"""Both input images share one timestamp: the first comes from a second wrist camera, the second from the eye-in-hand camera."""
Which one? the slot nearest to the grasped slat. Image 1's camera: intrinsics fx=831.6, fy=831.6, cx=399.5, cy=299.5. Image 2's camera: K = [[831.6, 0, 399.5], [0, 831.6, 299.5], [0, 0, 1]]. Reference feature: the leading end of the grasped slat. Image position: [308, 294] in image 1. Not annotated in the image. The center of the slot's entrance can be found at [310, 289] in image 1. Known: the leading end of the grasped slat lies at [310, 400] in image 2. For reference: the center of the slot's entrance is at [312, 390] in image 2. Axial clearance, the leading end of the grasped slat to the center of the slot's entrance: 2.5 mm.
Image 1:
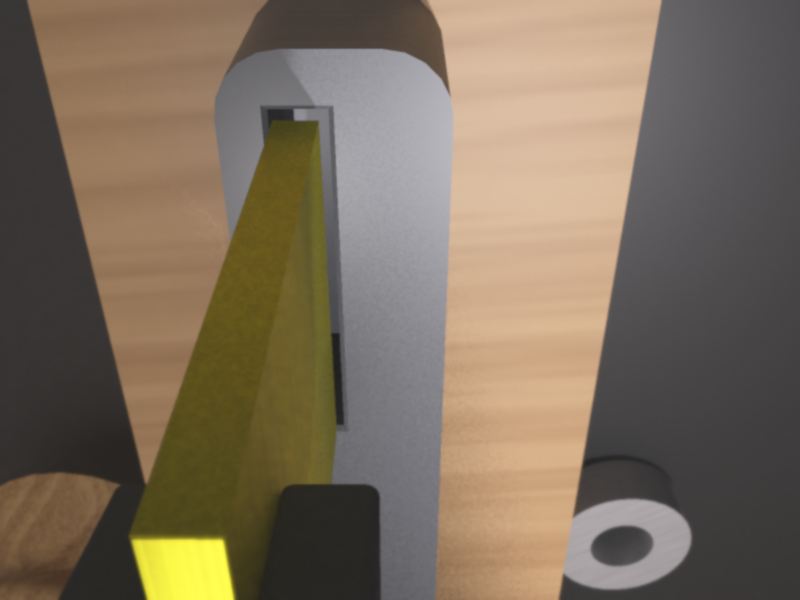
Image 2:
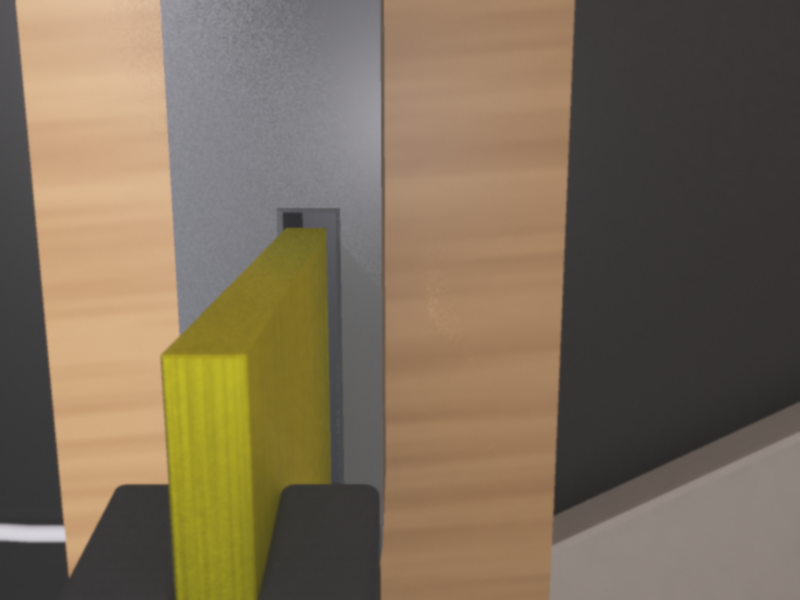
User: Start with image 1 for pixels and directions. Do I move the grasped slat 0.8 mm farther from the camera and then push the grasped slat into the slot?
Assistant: Yes. It's already straight, so go ahead.
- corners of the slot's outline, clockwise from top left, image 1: [266, 111], [328, 111], [344, 428], [296, 428]
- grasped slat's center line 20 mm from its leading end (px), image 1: [292, 386]
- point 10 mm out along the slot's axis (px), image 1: [303, 330]
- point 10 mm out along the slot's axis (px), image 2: [305, 413]
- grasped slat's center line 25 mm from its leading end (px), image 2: [289, 470]
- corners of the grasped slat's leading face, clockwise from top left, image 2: [286, 228], [326, 228], [332, 558], [295, 559]
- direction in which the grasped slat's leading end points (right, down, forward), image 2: [0.00, -0.22, 0.98]
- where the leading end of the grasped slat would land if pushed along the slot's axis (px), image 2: [312, 395]
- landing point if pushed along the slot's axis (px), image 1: [310, 284]
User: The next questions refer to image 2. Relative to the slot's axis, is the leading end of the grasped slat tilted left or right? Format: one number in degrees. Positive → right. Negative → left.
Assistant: 0
